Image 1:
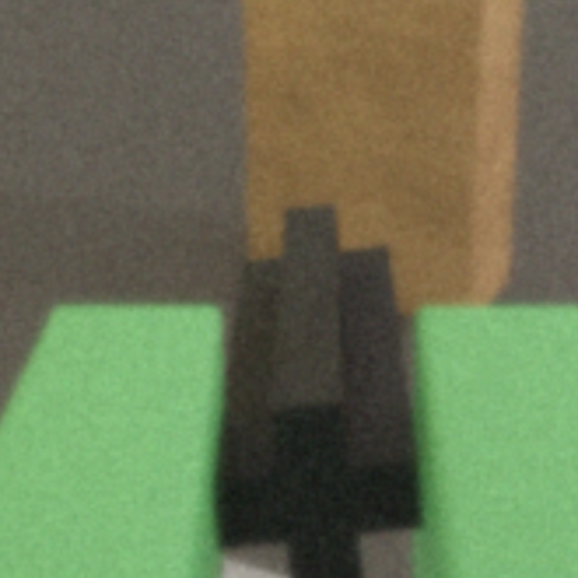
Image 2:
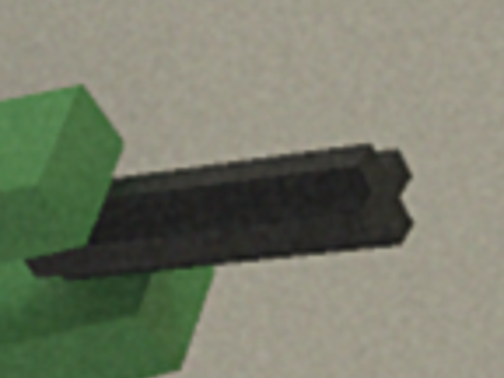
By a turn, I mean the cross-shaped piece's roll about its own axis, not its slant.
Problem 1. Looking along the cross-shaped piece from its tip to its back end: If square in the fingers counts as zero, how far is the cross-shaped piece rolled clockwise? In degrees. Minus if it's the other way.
+6
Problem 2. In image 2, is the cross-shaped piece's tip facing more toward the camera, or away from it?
Toward
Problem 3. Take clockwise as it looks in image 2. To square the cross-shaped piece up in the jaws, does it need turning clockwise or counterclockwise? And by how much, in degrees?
6 degrees counterclockwise
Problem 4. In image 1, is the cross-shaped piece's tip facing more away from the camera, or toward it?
Away
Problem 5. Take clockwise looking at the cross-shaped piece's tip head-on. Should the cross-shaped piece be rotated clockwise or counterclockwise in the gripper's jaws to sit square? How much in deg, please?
6 degrees counterclockwise
